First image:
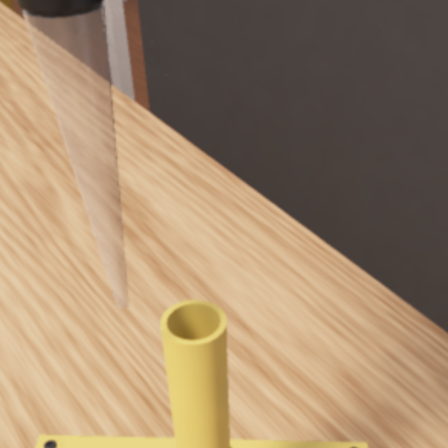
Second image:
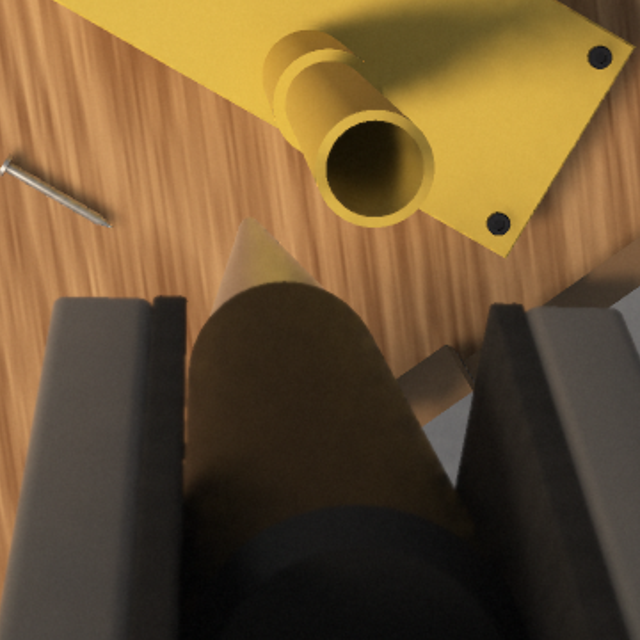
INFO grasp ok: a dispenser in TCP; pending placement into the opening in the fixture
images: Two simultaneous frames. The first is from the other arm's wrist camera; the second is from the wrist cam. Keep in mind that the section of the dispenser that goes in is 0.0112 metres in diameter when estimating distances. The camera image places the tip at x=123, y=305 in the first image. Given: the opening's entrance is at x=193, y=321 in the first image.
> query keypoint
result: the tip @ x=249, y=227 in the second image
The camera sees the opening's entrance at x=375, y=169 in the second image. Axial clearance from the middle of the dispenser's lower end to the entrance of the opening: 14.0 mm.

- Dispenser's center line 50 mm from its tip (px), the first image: x=67, y=26
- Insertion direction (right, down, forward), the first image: [0.00, 0.71, 0.71]
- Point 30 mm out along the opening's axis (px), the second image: x=421, y=232
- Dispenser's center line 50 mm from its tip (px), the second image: x=281, y=361
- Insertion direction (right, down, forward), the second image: [0.00, -0.09, 1.00]
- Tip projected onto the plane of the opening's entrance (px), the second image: x=245, y=198
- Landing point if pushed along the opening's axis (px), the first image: x=132, y=356
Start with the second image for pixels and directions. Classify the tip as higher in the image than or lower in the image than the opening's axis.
Lower
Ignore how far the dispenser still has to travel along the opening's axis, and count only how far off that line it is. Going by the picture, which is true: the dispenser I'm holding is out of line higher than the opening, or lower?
lower
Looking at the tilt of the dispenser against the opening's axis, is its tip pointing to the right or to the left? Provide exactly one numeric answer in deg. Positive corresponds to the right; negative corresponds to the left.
0
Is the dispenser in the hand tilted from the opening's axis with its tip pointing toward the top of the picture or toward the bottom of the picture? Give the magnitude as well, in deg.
Down, 4°
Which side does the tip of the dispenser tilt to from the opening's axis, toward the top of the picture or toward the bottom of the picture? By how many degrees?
Down, 4°
